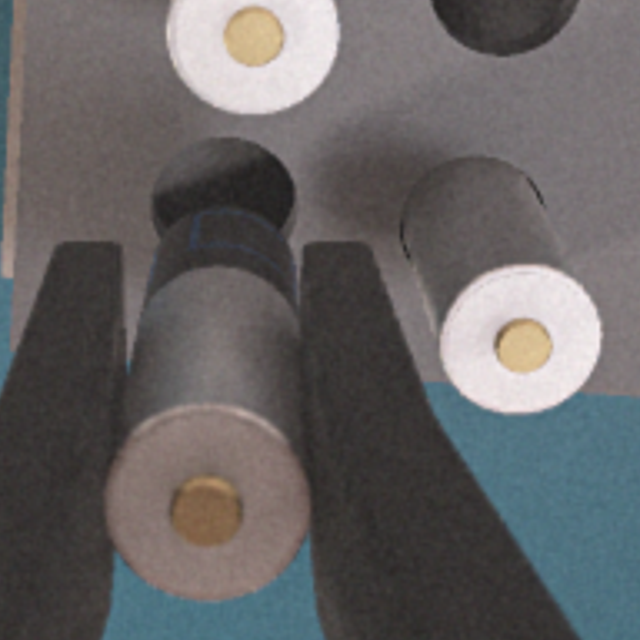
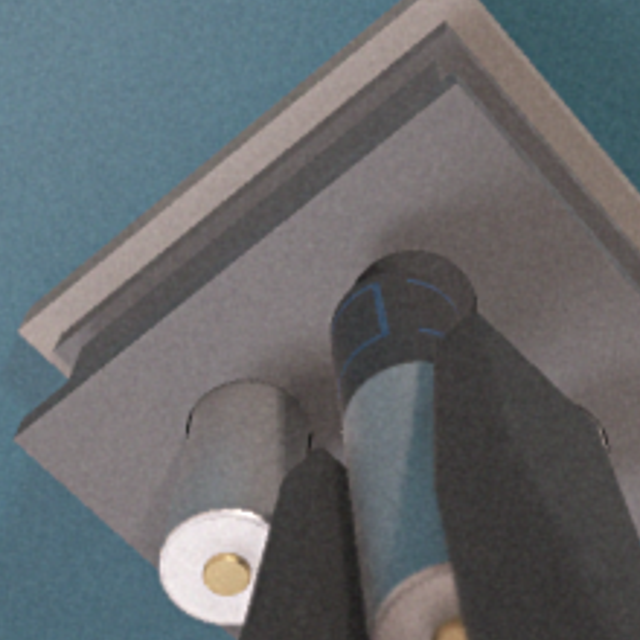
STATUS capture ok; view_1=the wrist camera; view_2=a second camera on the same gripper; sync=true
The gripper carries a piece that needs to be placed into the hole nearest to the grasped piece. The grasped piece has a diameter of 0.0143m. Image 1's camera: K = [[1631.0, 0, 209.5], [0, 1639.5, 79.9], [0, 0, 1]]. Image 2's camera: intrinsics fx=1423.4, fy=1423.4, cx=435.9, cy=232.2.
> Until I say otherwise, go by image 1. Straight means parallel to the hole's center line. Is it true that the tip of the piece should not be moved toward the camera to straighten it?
No

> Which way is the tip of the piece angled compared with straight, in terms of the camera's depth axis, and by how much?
Away from the camera, 6°

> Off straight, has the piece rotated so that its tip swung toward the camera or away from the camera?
Away from the camera

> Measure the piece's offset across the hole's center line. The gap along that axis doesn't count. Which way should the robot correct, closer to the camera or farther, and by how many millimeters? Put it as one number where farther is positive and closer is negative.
-3 mm

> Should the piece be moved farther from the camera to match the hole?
No

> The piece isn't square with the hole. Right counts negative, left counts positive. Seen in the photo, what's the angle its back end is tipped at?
2°

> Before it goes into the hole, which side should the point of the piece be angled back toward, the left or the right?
It should be angled back toward the left.

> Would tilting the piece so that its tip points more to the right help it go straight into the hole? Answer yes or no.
no
